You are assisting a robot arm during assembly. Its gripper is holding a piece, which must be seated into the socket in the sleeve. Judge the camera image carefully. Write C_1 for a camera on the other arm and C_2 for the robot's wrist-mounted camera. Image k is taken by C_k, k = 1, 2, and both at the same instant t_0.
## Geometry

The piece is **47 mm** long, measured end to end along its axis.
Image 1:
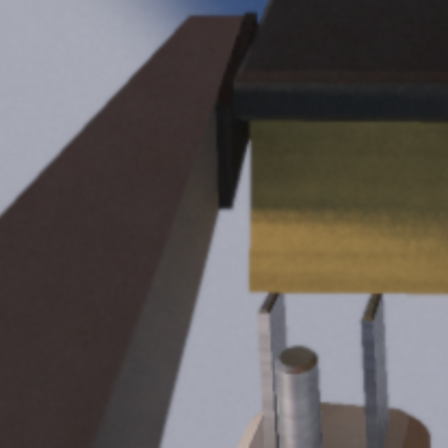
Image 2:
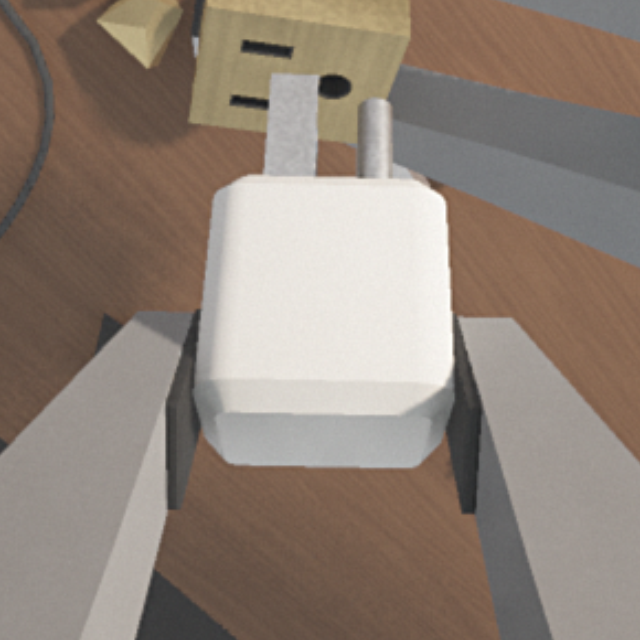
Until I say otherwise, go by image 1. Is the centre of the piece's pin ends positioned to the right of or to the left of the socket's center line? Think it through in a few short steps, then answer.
Leading end at (310, 324), socket at (377, 225)
Gap along the axis ≈ 9.7 mm
Pushed straight in, it lands at (310, 243)
Its miss has a component of 66.4 px left
Scale that way ≈ 8.48 px/mm
Offset = 66.4 / 8.48 = 7.8 mm
Answer: left
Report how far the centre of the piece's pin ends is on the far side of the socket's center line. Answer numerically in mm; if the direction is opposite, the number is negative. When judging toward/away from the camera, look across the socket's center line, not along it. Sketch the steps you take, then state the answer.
Image 1: leading end at (310, 324), socket at (377, 225)
Image 2: leading end at (332, 104), socket at (294, 81)
Let g be the gap along the axis, d the offset away from image 1's camera, and s the offset to the right in image 1
s ≈ -7.8 mm
In image 1 it looks 10.6 mm out along the axis: 0.89 g - 0.45 d - 0.02 s = 10.6
In image 2 it looks 5.5 mm across the axis (right is positive): -0.98 d - 0.18 s = 5.5
Solving: g = 9.6 mm, d = -4.2 mm
Answer: -4.2
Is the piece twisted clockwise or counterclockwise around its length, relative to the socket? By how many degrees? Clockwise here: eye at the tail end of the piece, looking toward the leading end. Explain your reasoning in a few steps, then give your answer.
Across its leading end, its midline runs from (251, 320) to (369, 328)
Matched to the socket, that would run from (249, 327) to (370, 321)
So it's rolled about 11° counterclockwise
Answer: 11° counterclockwise
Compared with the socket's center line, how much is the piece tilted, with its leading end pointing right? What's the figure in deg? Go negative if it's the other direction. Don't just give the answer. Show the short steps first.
Leading end at (310, 324)
10 mm back along its center line: (314, 406)
If it were straight, that would be at (309, 407)
The difference has a component of 4.7 px right
At about 8.56 px/mm, that's 4.7 / 8.56 = 0.5 mm
Its tail end leans asin(0.5 / 10) = 3° that way, so its leading end points left
Answer: -3
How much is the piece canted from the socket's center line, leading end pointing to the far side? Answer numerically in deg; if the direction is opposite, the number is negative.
0
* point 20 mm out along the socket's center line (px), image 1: (375, 386)
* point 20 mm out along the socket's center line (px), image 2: (289, 192)
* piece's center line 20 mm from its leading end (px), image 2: (328, 231)
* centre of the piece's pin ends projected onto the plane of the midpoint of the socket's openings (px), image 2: (333, 52)
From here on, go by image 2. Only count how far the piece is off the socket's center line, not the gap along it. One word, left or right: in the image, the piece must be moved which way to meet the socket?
left
